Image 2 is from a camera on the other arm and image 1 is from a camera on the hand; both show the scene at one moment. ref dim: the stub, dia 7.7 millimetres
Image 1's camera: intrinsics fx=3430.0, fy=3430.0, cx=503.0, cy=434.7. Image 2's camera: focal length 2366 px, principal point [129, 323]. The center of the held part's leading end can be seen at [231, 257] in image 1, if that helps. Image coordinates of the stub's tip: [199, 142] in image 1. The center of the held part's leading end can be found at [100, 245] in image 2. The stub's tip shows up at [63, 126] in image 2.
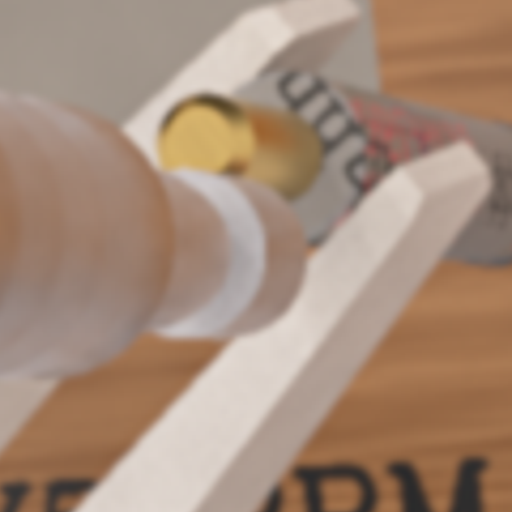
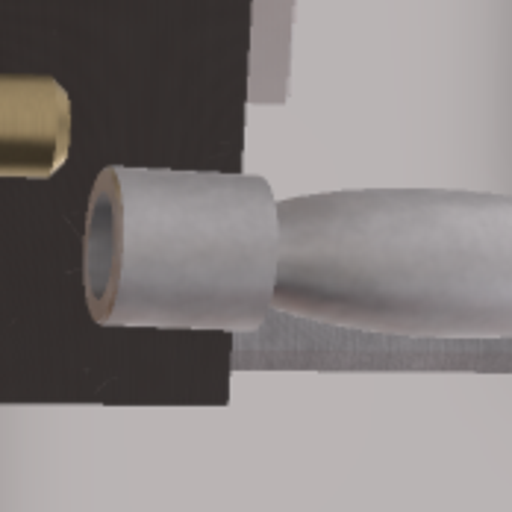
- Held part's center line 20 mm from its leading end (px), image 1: [150, 250]
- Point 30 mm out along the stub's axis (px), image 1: [49, 116]
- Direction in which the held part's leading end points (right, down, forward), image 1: [0.20, -0.03, 0.98]
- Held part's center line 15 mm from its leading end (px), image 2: [291, 255]
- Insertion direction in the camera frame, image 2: [-0.98, -0.01, -0.21]
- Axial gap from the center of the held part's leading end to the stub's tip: 2.5 mm
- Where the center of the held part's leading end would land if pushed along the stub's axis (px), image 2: [67, 244]
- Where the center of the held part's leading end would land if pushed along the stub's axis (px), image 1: [242, 258]

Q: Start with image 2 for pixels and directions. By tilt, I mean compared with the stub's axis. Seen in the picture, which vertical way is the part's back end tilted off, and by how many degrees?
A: Down, 2°

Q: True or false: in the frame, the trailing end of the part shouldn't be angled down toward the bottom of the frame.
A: True

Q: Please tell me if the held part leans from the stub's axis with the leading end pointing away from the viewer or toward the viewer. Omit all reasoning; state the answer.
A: Toward

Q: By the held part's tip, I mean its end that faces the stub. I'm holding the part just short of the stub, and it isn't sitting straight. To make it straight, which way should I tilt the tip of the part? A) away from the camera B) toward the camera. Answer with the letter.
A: A

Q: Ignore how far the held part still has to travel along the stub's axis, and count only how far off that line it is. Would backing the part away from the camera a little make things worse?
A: No

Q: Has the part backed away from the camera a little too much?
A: No
